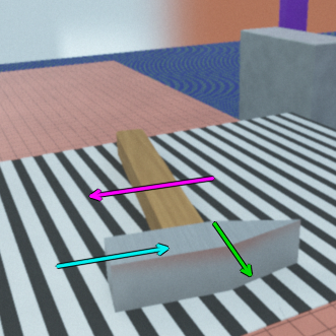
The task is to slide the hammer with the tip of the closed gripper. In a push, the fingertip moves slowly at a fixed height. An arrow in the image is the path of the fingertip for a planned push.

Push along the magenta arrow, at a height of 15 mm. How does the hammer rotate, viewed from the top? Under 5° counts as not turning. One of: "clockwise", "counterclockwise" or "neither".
counterclockwise
